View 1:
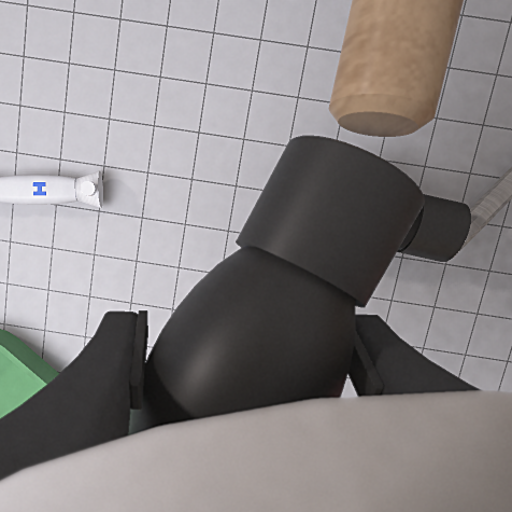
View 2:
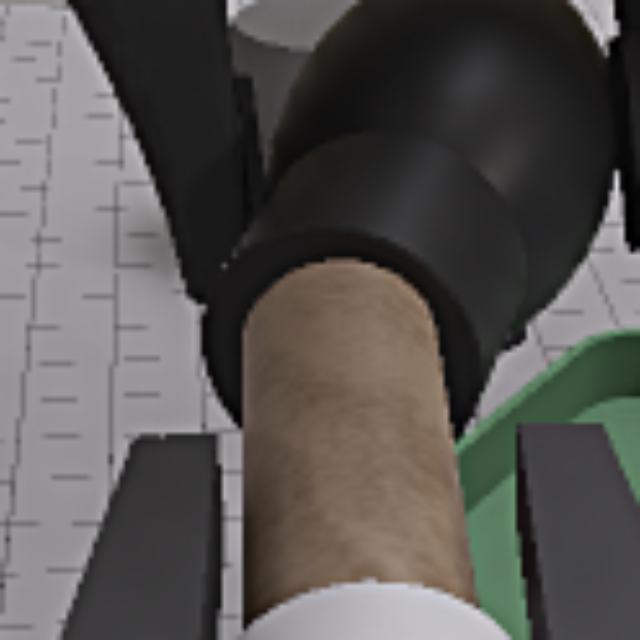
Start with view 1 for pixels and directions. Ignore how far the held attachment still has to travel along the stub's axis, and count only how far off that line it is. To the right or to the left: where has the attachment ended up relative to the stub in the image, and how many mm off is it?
To the left, 1.7 mm
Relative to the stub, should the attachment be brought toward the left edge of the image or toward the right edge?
It should be brought toward the right edge.
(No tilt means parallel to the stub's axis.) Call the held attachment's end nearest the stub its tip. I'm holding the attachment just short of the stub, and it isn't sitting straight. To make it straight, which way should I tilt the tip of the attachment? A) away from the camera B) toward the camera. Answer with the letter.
B
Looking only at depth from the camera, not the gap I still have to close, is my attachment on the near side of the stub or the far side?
It's on the far side.
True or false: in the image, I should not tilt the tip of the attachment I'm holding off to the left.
False
